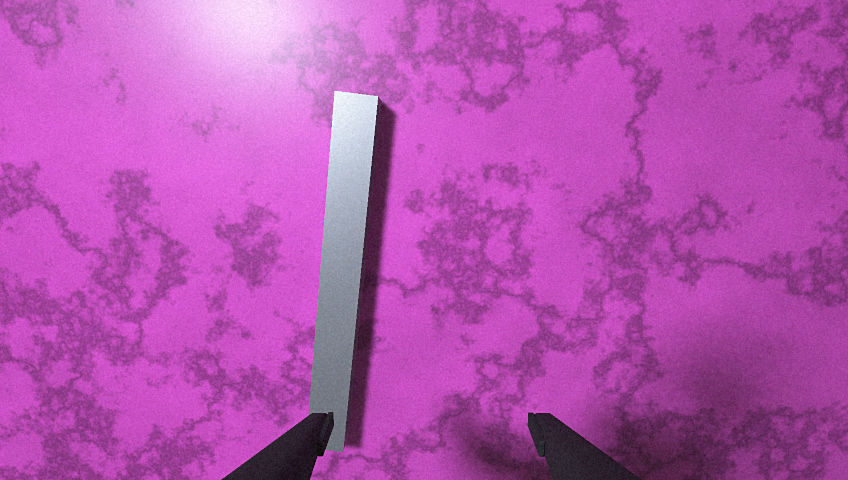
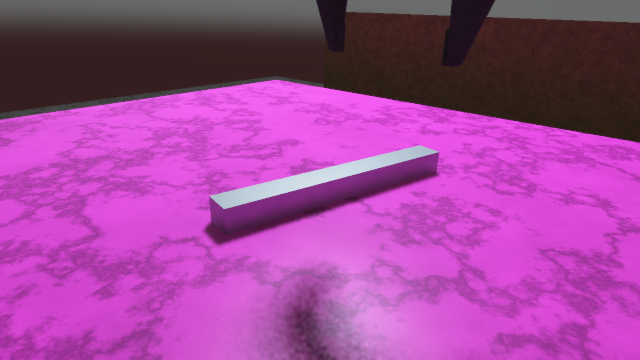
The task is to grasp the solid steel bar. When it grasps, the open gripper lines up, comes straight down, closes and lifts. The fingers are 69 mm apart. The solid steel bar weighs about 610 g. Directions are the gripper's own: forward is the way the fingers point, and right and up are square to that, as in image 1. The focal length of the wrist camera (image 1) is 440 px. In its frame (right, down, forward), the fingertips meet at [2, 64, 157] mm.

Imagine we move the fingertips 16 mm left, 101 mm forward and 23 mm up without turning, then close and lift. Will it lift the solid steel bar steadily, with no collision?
No.
